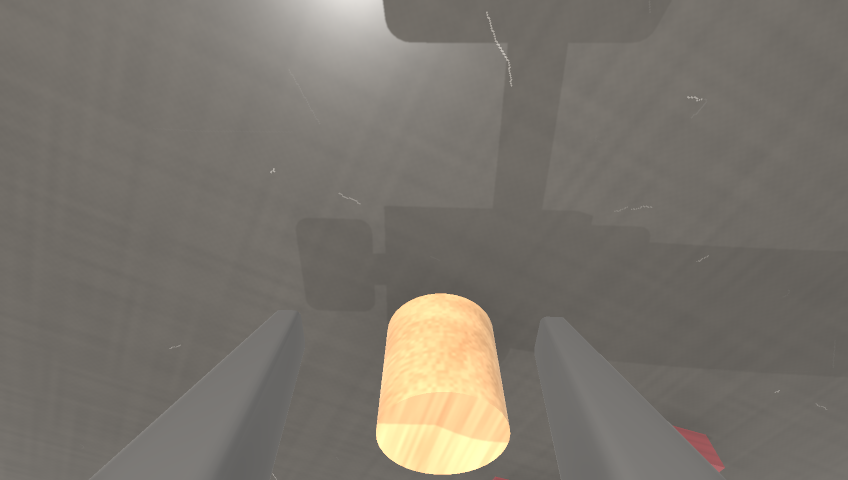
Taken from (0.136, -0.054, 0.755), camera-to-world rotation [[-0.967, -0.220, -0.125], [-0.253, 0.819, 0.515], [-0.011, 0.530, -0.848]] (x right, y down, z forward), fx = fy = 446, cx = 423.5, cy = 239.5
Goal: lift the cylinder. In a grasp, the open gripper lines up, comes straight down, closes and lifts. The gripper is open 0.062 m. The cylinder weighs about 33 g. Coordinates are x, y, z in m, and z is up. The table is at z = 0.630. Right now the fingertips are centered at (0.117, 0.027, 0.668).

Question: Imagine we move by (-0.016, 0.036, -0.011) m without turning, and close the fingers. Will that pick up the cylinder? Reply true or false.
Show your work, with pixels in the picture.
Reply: Open fingertips: (346, 393) and (533, 397)
Their height above the table: 0.028 m
Way in: clear.
The fingers overlap it by 0.016 m from their tips.
Width at the pads: 0.039 m
Once gripped, the pads press on it head-on.
Weight: about 33 g
Center of mass: (441, 379), 0.001 m horizontally from the middle of where it's gripped
The pads can hold that.
Answer: true

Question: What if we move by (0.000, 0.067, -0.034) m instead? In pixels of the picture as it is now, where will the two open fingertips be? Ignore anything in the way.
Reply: (304, 389) and (456, 393)

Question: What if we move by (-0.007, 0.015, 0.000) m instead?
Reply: (321, 372) and (538, 377)
